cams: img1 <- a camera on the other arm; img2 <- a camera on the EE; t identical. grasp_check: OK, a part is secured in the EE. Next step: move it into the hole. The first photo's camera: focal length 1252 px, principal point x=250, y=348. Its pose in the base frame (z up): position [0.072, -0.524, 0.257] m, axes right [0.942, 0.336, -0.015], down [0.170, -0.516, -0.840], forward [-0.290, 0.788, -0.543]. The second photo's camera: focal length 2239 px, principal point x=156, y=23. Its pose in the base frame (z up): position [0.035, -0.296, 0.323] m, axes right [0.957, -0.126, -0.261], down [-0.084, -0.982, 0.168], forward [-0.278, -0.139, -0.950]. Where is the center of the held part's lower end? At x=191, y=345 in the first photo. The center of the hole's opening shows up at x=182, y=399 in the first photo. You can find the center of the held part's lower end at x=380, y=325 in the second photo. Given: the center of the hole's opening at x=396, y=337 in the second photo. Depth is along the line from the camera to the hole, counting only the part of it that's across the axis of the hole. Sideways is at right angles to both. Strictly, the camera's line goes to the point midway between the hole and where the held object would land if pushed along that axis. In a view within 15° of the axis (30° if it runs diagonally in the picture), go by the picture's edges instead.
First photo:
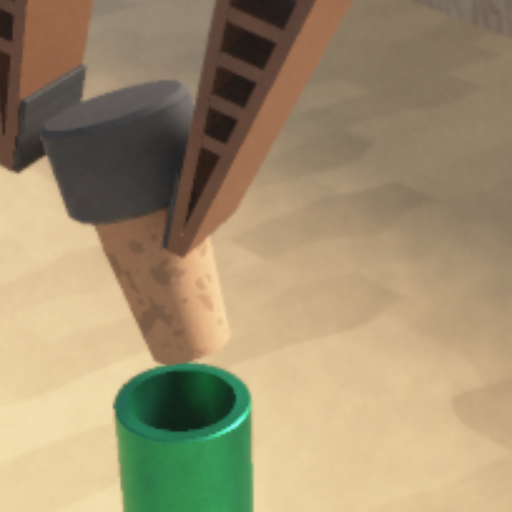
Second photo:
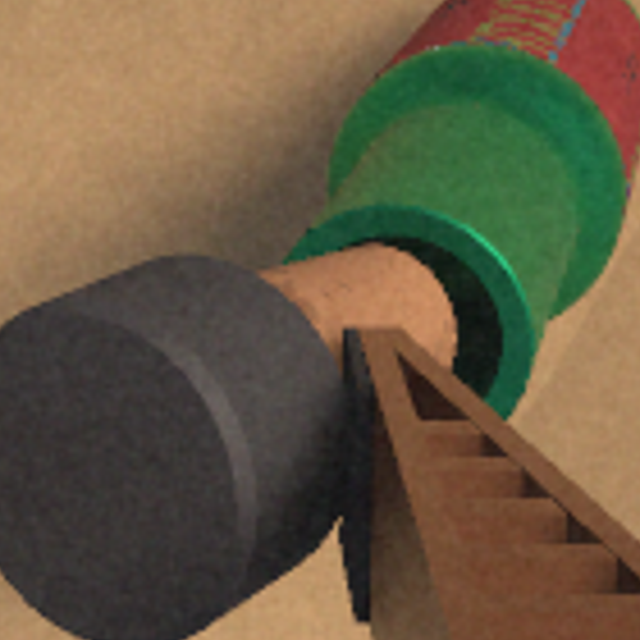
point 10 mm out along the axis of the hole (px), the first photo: x=179, y=353
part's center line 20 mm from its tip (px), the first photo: x=157, y=242
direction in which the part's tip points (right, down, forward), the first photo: [0.27, 0.88, 0.39]
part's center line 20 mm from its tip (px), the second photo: x=267, y=386
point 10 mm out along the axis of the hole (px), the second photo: x=378, y=371
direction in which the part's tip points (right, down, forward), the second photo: [0.54, -0.13, 0.83]
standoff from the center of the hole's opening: 9 mm
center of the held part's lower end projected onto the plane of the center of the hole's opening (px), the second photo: x=397, y=295
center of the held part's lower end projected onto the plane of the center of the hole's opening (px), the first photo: x=193, y=388
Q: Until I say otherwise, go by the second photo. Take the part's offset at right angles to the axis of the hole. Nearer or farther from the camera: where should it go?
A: farther
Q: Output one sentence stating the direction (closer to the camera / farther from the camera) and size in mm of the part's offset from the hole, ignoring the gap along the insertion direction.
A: The part is 4 mm closer to the camera.
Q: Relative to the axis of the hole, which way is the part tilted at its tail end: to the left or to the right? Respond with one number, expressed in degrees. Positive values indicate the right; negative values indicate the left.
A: -16.0
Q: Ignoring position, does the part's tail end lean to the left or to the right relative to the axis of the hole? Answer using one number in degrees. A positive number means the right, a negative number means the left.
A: -16.0
